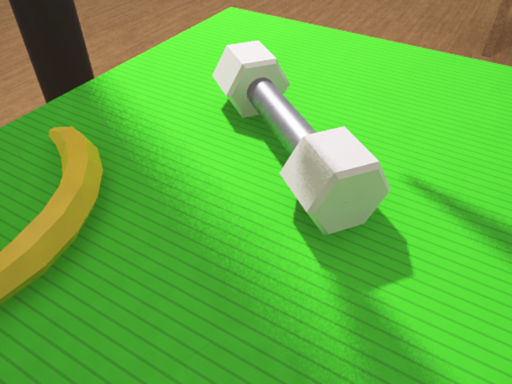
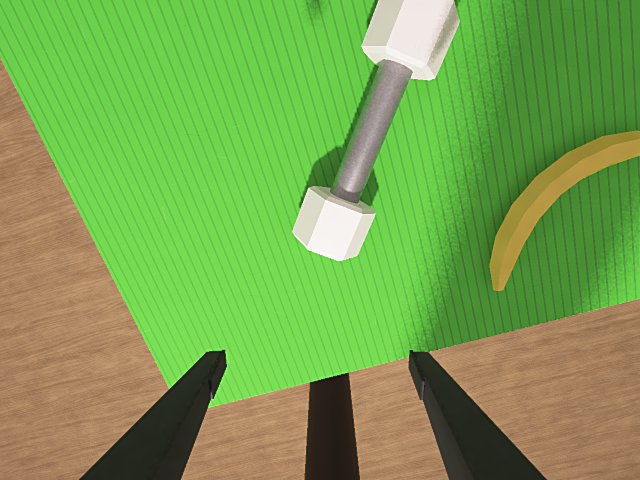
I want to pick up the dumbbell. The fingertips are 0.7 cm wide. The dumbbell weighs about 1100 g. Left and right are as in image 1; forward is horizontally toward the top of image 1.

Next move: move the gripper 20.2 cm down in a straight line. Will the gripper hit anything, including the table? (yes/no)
yes
